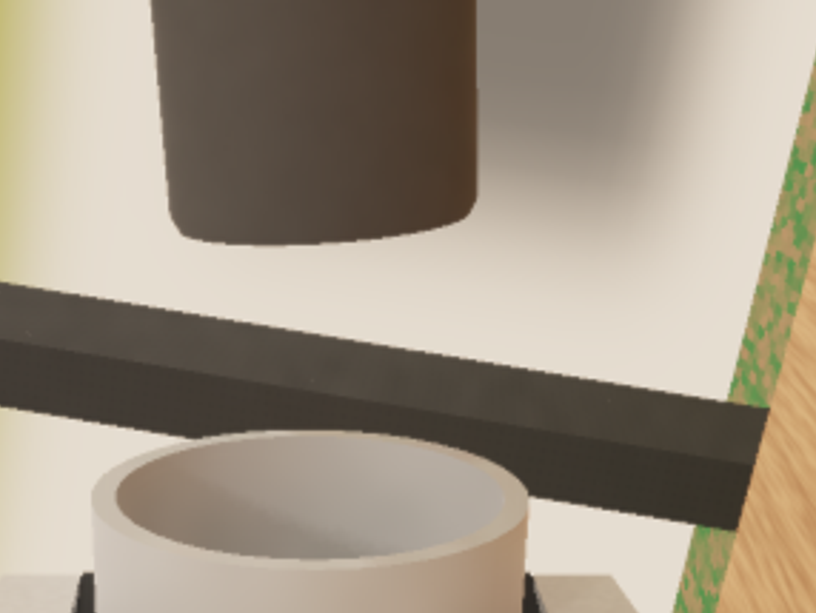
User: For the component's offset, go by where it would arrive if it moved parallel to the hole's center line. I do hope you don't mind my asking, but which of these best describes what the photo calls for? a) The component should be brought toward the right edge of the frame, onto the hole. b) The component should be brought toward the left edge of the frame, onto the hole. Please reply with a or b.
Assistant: b

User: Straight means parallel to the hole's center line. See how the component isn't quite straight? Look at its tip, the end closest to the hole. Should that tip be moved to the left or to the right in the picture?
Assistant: Left

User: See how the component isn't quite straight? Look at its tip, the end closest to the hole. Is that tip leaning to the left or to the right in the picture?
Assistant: Right

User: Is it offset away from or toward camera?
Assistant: Away
